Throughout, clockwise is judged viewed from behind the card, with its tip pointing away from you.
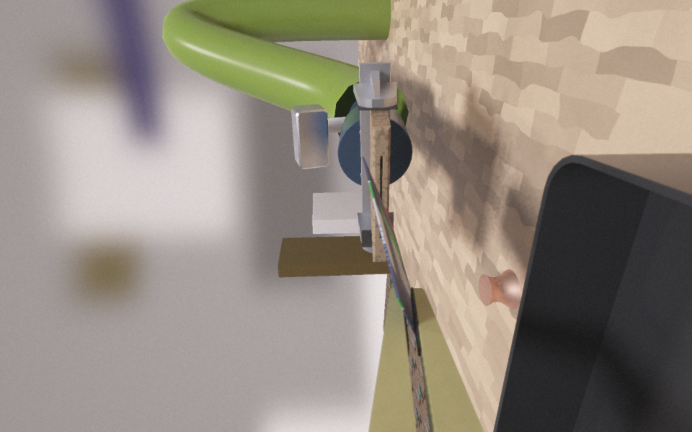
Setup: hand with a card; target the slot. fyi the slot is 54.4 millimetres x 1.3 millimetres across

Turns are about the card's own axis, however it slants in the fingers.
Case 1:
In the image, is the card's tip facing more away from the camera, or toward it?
away

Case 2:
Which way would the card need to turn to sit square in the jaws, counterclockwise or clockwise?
clockwise

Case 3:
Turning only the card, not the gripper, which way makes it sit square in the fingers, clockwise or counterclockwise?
clockwise
